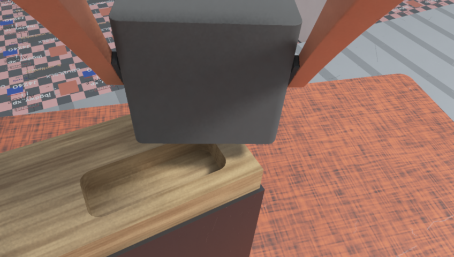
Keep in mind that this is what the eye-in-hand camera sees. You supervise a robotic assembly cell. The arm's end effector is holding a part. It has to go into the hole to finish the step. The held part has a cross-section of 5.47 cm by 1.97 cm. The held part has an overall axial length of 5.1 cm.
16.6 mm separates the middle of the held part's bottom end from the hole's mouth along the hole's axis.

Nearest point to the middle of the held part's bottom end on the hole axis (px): [151, 143]
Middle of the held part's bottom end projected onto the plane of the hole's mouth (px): [206, 151]
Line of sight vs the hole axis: 37.5°
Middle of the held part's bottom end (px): [206, 125]
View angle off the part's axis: 44.2°
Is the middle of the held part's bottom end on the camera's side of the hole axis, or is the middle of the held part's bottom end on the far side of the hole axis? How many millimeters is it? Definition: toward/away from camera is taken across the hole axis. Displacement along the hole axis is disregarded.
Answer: Far side, 7.4 mm
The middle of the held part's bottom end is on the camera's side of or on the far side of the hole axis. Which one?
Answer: Far side
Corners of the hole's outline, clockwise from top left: [77, 174], [206, 129], [230, 165], [90, 221]
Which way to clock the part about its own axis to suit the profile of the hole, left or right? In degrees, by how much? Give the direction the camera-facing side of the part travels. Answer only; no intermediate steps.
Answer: Right, 26.2°
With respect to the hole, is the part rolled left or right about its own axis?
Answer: Left
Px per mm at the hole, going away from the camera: 1.9
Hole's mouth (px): [155, 170]
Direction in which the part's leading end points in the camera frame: [-0.05, 0.69, 0.72]
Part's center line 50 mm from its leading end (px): [207, 8]
